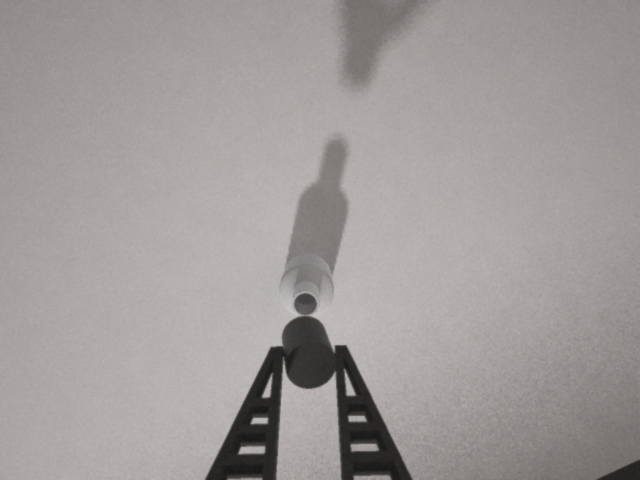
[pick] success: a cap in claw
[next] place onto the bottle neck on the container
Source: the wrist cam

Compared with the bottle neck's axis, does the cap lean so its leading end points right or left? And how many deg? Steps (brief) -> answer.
Leading end at (304, 336)
20 mm back along its center line: (310, 364)
If it were straight, that would be at (302, 359)
The difference has a component of 8.7 px right
At about 3.05 px/mm, that's 8.7 / 3.05 = 2.9 mm
Its back end leans asin(2.9 / 20) = 8° that way, so its leading end points left
=> Left, 8 degrees
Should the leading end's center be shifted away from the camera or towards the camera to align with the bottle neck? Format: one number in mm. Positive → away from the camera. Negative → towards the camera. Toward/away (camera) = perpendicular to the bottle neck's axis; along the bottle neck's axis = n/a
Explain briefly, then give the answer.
Leading end at (304, 336), bottle neck at (305, 304)
Gap along the axis ≈ 29.9 mm
Pushed straight on, it lands at (305, 311)
Its miss has a component of 7.1 px away from the camera
Scale that way ≈ 2.13 px/mm
Offset = 7.1 / 2.13 = 3.3 mm
=> -3.3
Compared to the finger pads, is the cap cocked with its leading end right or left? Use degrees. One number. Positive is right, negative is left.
-8
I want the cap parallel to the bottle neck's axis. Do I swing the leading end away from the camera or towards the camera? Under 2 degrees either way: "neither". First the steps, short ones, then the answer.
Leading end at (304, 336)
20 mm back along its center line: (310, 364)
If it were straight, that would be at (302, 359)
The difference has a component of 4.5 px away from the camera
At about 2.9 px/mm, that's 4.5 / 2.9 = 1.6 mm
Its back end leans asin(1.6 / 20) = 5° that way, so its leading end points towards the camera
=> Away
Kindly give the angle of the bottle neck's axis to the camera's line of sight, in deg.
17 degrees
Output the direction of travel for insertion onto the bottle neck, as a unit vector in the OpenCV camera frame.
[-0.01, -0.13, 0.99]
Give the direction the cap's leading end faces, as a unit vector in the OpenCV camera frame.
[-0.15, -0.22, 0.96]
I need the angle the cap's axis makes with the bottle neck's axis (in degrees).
9 degrees
